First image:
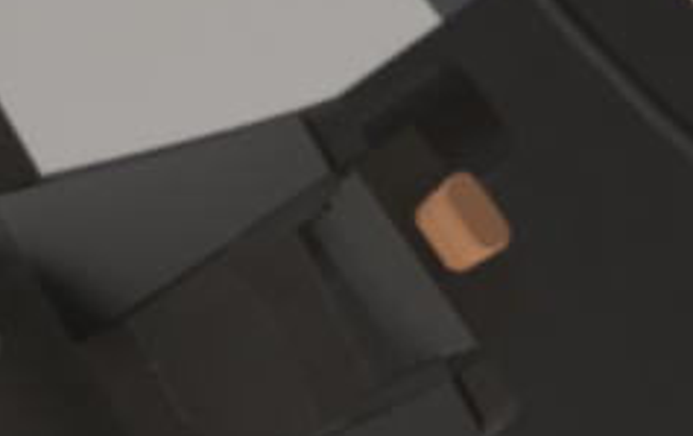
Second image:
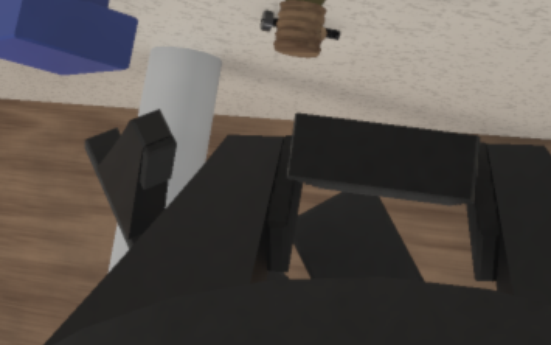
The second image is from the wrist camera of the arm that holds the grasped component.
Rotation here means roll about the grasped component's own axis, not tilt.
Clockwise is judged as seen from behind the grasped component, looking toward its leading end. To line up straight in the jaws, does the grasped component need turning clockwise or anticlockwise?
Anticlockwise
